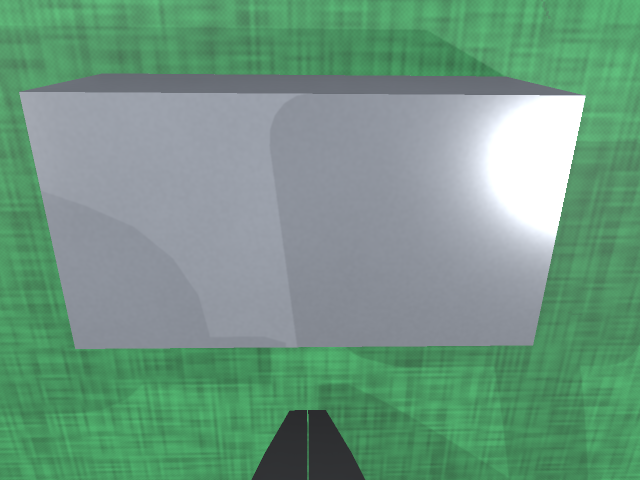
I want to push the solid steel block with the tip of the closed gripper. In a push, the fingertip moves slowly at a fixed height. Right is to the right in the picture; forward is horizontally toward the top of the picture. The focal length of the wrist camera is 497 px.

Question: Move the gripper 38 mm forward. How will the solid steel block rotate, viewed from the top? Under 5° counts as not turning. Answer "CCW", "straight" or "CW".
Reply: straight

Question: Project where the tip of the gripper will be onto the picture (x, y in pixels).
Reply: (307, 255)

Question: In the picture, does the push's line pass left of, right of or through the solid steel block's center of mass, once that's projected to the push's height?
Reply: Through it

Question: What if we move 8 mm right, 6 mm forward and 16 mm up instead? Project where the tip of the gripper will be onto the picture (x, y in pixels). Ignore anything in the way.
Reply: (359, 478)
